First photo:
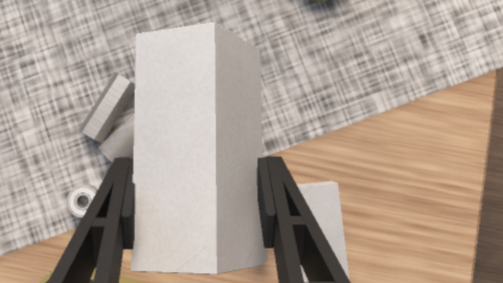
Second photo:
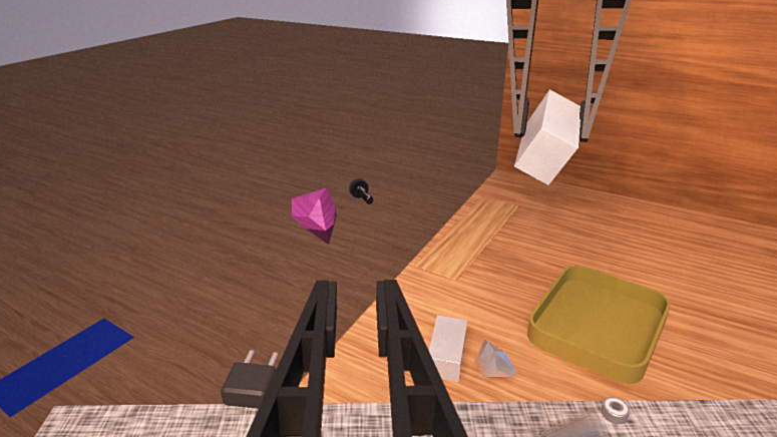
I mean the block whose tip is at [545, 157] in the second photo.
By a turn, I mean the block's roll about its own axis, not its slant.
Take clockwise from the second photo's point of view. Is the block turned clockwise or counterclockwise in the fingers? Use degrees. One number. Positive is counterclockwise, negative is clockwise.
-28
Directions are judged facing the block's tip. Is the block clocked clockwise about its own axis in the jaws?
Yes
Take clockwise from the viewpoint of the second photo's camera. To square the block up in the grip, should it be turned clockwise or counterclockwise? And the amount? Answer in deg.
Counterclockwise, 28°
